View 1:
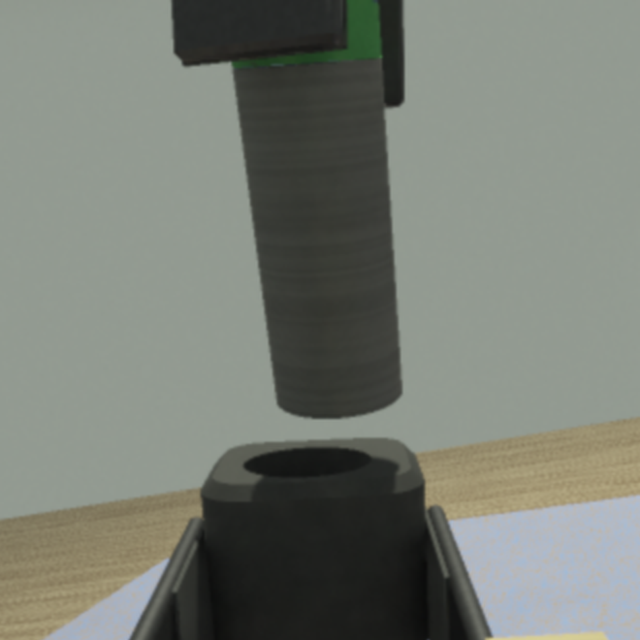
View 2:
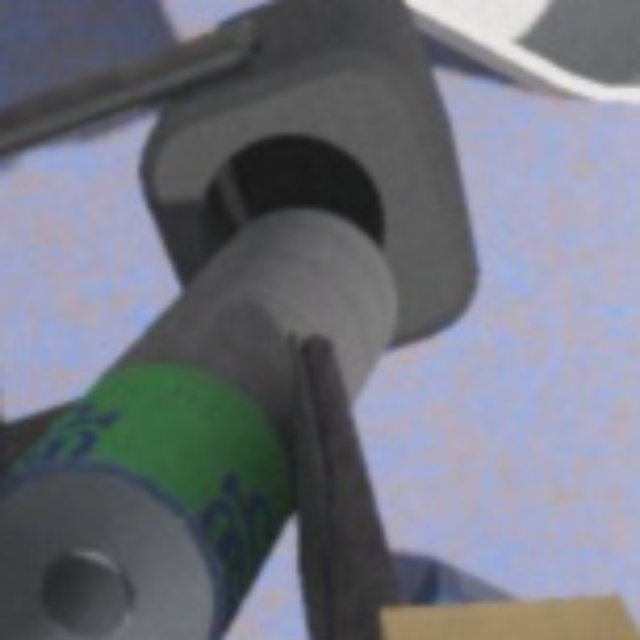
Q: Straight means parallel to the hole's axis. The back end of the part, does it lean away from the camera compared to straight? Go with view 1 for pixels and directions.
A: No

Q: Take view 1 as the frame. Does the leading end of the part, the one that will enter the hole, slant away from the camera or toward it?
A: away

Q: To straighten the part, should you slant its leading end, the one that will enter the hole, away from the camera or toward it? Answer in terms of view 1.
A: toward

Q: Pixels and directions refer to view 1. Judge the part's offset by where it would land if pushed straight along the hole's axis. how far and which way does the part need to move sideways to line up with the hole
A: 5.9 mm left

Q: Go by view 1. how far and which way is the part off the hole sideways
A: 5.9 mm right

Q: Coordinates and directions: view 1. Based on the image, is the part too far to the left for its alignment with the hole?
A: No

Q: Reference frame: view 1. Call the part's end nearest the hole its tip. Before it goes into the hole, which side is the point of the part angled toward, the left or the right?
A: It's angled toward the right.

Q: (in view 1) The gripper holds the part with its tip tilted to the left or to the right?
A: The tip is tilted to the right.
